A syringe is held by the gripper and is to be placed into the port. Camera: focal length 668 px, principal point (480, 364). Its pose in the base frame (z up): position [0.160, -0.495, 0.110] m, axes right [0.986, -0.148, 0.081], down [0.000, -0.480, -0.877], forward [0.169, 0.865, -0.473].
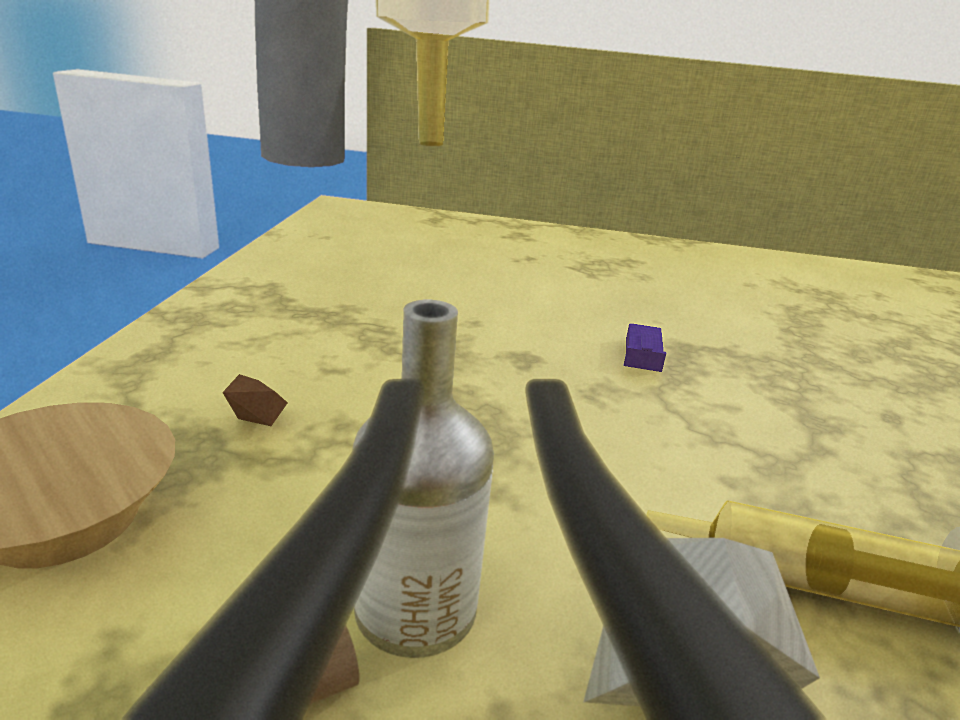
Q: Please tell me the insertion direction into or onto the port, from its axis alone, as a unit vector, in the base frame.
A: [0.00, 0.00, -1.00]
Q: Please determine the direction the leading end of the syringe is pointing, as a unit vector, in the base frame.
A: [0.03, -0.01, -1.00]
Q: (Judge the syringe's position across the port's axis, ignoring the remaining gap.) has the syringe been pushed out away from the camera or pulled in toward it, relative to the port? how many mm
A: pushed out away from the camera, 9.4 mm
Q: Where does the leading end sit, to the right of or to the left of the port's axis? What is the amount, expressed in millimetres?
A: 1.5 mm left
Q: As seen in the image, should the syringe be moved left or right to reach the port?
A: Right
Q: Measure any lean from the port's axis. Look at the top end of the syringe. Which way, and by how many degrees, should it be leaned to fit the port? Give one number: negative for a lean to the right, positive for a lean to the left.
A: -1.8°
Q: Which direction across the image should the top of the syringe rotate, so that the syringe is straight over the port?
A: Right
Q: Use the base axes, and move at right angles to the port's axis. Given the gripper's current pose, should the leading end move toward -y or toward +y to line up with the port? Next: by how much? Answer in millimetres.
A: 9.5 mm -y
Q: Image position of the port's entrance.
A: (430, 310)
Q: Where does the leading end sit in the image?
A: (430, 143)
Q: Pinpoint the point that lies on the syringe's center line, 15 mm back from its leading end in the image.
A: (432, 54)
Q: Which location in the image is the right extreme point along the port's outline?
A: (449, 311)
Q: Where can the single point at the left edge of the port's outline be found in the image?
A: (412, 309)
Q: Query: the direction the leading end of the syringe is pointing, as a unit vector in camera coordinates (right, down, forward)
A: [-0.05, 0.88, 0.47]
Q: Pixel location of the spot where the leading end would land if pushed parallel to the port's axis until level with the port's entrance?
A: (424, 291)
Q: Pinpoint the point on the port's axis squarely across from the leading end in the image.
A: (438, 154)
